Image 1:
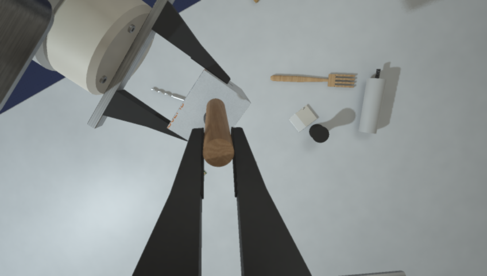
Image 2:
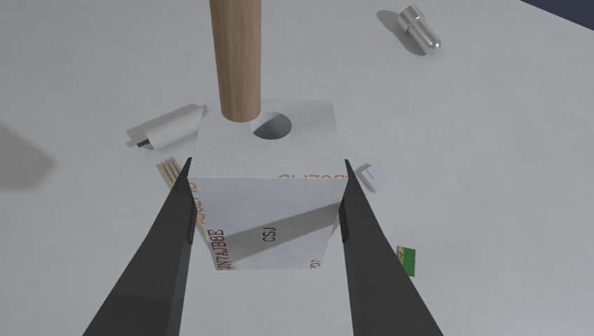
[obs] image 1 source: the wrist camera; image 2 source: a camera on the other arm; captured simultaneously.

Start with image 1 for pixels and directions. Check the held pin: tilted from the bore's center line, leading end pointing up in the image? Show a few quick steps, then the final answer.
Leading end at (215, 107)
50 mm back along its center line: (217, 138)
If it were straight, that would be at (216, 134)
The difference has a component of 3.9 px down in the image
At about 2.33 px/mm, that's 3.9 / 2.33 = 1.7 mm
Its back end leans asin(1.7 / 50) = 2° that way, so its leading end points up in the image
Answer: yes

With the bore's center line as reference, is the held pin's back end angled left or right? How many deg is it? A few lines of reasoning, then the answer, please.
Leading end at (215, 107)
50 mm back along its center line: (217, 138)
If it were straight, that would be at (216, 134)
The difference has a component of 1.3 px right
At about 2.47 px/mm, that's 1.3 / 2.47 = 0.5 mm
Its back end leans asin(0.5 / 50) = 1° that way, so its leading end points left
Answer: 1° right

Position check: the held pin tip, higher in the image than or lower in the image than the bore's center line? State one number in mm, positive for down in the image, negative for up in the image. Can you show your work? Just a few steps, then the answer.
Leading end at (215, 107), bore at (214, 119)
Gap along the axis ≈ 9.1 mm
Pushed straight in, it lands at (215, 104)
Its miss has a component of 14.5 px up in the image
Scale that way ≈ 1.55 px/mm
Offset = 14.5 / 1.55 = 9.4 mm
Answer: -9.4
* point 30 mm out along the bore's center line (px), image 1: (213, 133)
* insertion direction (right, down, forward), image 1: [-0.11, -0.33, 0.94]
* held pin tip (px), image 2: (241, 110)
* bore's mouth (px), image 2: (270, 125)
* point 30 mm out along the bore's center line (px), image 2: (272, 30)
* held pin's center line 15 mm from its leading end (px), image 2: (238, 60)
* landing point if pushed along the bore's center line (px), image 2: (242, 133)

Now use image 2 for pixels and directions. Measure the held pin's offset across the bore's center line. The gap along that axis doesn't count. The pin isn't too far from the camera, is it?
No, it isn't.

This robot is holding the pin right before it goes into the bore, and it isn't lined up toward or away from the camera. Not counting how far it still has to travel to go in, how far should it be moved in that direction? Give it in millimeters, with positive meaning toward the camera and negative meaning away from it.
-3.8 mm
